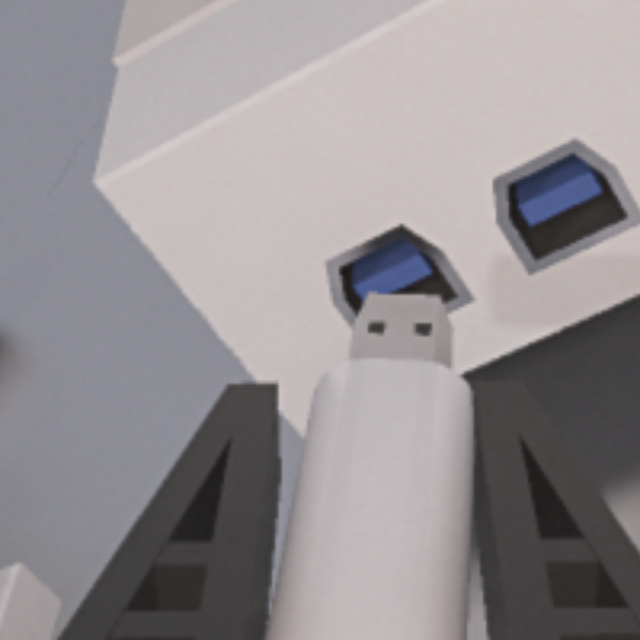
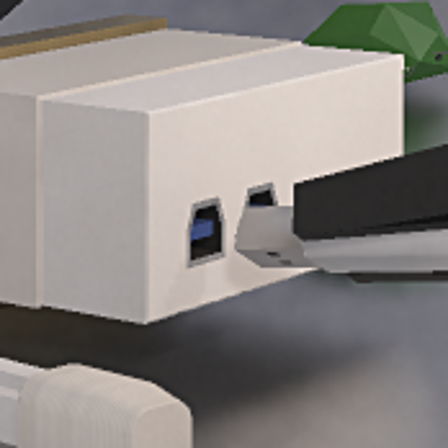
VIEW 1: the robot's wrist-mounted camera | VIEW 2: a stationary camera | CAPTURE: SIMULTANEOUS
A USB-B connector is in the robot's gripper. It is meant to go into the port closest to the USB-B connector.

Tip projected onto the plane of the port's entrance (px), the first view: [402, 280]
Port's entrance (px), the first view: [392, 285]
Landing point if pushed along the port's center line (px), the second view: [209, 230]
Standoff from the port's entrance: 7.3 mm
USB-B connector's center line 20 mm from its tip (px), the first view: [387, 474]
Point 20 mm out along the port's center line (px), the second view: [321, 249]

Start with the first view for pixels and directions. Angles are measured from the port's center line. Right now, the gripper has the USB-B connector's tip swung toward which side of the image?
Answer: Right

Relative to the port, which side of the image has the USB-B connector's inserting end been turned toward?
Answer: Right

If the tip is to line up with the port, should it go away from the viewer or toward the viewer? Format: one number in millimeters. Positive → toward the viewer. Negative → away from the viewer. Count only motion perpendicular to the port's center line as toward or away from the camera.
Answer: -0.5

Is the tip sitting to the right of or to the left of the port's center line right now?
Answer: Right

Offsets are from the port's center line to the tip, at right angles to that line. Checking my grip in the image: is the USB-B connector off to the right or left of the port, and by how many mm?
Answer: Right, 0.8 mm
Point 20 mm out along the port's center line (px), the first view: [395, 443]

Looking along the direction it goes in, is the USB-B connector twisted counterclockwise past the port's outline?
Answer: No.

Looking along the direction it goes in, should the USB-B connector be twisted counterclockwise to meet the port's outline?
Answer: Yes.
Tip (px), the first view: [403, 333]

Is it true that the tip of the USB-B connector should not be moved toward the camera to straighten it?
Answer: No

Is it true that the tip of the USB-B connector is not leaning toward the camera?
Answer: Yes
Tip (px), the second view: [250, 236]
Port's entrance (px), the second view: [205, 231]

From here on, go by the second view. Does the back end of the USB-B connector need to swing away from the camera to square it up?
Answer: Yes

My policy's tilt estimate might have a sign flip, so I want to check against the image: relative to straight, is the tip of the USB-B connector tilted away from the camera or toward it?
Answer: The tip is tilted away from the camera.
